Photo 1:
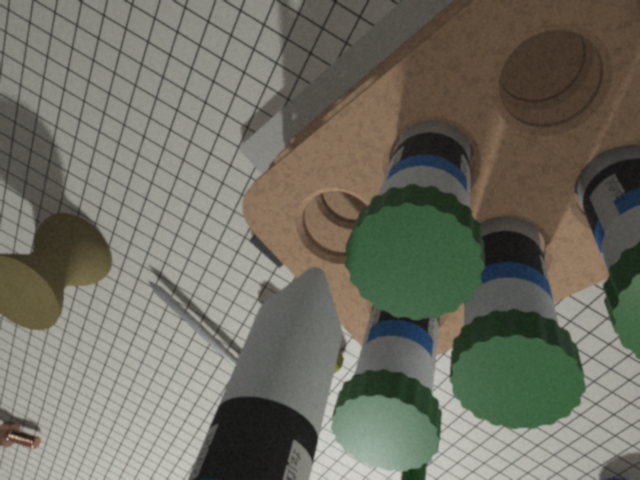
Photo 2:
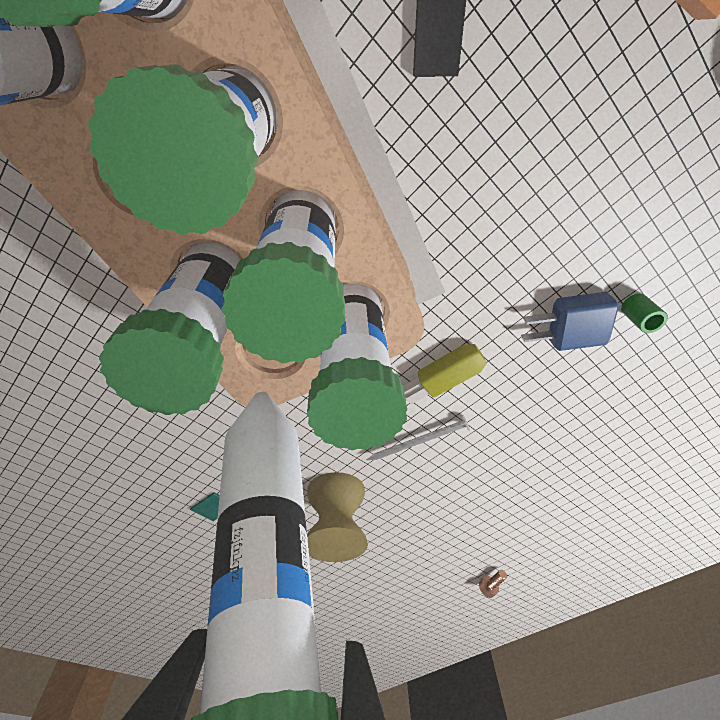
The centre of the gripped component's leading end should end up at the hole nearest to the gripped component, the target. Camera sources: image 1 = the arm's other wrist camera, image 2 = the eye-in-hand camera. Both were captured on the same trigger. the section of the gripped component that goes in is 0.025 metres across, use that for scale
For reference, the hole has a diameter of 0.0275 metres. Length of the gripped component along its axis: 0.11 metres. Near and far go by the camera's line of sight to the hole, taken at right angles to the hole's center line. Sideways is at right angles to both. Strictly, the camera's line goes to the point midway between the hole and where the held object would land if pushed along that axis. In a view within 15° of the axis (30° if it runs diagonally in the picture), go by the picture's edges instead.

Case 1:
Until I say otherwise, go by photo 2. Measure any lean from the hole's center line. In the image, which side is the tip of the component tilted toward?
Left
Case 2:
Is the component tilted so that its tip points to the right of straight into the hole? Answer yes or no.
no
